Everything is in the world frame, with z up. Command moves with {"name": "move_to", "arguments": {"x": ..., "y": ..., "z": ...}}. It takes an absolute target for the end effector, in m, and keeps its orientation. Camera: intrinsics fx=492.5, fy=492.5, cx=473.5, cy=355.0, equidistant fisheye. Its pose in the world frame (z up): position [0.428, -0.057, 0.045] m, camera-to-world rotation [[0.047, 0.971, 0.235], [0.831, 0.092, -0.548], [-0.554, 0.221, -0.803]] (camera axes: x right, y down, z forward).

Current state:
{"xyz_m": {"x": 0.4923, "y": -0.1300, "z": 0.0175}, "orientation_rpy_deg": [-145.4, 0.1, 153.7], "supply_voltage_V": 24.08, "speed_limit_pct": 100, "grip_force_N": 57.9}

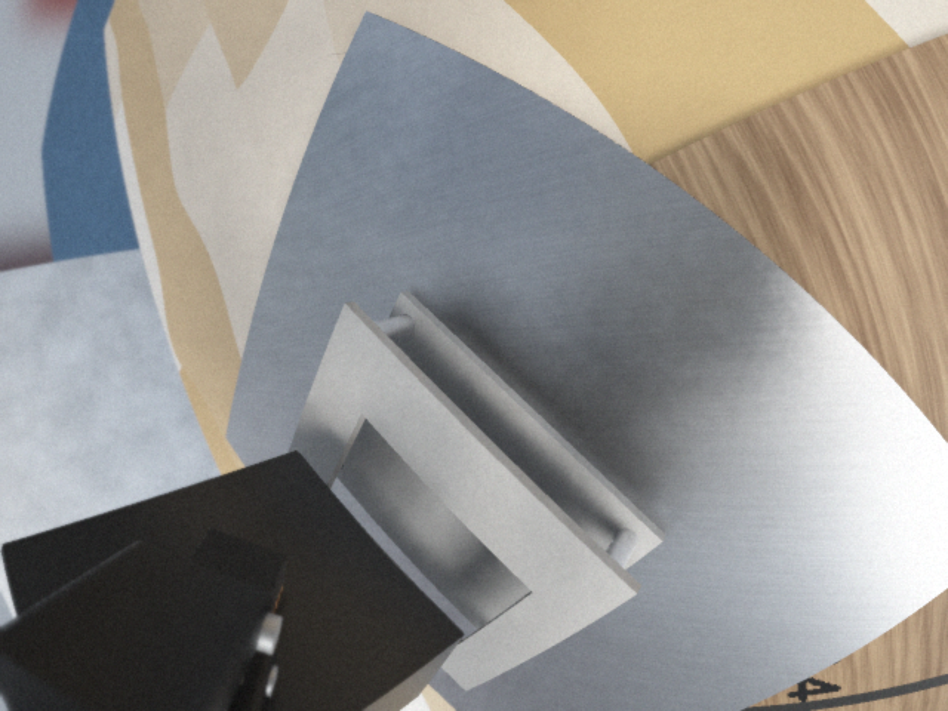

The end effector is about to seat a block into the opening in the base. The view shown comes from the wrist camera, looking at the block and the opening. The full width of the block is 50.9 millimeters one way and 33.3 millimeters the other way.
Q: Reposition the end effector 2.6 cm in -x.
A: {"name": "move_to", "arguments": {"x": 0.4663, "y": -0.1300, "z": 0.0175}}
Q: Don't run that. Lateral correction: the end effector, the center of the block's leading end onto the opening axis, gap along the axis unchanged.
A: {"name": "move_to", "arguments": {"x": 0.4909, "y": -0.1289, "z": 0.0175}}
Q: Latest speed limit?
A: 100%
